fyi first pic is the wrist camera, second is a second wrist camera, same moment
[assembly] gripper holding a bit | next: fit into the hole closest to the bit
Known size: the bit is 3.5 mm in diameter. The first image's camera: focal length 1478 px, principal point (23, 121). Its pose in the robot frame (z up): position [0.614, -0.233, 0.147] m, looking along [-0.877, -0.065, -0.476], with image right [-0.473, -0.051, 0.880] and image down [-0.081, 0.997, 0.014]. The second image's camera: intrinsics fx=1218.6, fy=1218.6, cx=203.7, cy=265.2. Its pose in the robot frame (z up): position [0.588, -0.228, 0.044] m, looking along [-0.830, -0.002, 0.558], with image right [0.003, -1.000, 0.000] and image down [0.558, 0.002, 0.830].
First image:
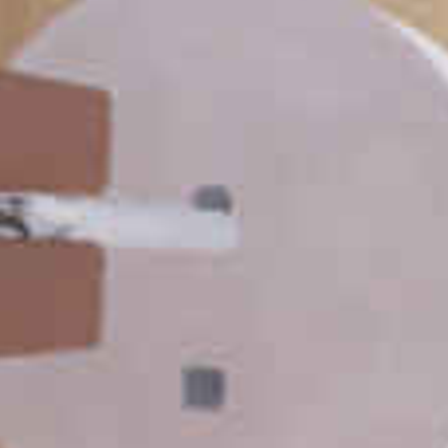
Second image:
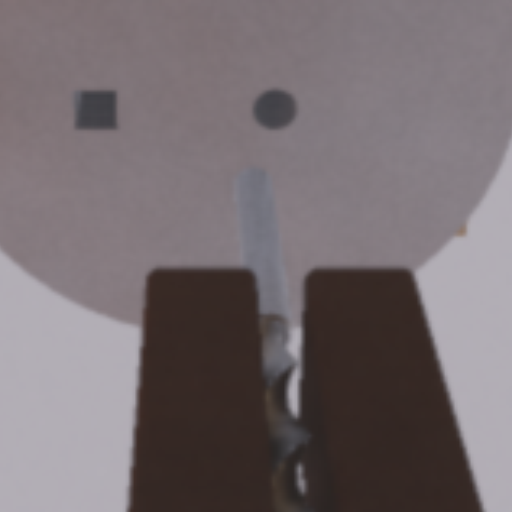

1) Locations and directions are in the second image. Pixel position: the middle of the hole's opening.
(275, 109)
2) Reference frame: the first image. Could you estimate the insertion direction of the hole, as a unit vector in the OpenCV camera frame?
[0.47, 0.08, 0.88]
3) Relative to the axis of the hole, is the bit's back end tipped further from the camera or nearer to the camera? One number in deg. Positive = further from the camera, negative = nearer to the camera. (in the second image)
-5.4
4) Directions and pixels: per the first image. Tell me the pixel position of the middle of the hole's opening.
(210, 206)
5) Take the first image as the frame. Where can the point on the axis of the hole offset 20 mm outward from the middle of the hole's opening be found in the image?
(122, 198)
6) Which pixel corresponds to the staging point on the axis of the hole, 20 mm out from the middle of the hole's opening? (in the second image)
(287, 220)
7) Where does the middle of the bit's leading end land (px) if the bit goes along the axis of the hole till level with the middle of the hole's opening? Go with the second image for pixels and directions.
(250, 146)
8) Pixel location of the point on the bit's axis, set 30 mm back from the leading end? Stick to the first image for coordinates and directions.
(36, 218)
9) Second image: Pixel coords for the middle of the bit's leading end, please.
(253, 182)
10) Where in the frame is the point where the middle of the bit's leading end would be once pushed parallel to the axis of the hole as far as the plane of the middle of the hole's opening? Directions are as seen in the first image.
(249, 232)
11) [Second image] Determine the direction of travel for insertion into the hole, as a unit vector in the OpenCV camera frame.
[0.00, -0.56, 0.83]
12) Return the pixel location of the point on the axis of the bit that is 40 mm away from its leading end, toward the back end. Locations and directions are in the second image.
(282, 446)
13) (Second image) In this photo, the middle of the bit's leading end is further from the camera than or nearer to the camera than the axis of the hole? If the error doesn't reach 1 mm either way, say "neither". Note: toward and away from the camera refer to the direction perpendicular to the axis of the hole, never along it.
Further
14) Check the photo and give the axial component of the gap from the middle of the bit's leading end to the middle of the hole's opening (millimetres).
7.1 mm
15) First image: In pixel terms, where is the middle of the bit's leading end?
(222, 231)
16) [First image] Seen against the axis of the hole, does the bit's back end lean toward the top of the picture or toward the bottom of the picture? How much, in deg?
Up, 0.4 deg
